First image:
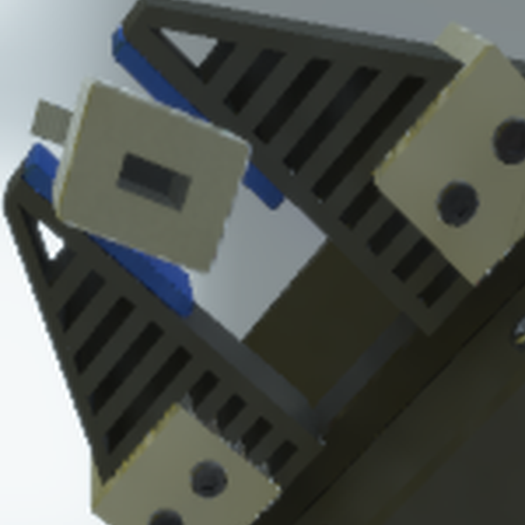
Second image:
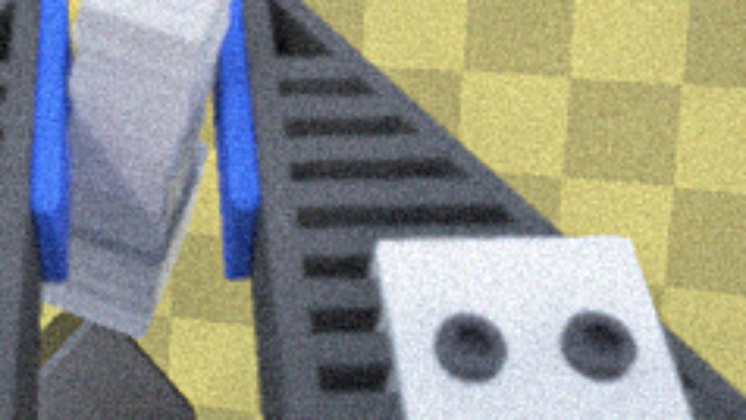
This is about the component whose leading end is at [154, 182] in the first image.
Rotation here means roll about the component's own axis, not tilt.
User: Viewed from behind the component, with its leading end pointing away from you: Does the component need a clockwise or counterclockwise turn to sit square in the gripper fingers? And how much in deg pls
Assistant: Counterclockwise, 21°

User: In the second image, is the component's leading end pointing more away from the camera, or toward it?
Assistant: Away

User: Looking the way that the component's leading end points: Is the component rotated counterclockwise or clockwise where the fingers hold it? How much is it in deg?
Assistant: Clockwise, 21°

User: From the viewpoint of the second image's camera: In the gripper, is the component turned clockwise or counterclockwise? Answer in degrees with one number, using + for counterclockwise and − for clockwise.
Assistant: -21

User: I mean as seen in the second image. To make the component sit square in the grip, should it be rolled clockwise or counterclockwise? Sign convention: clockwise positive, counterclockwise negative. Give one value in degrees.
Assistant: -21
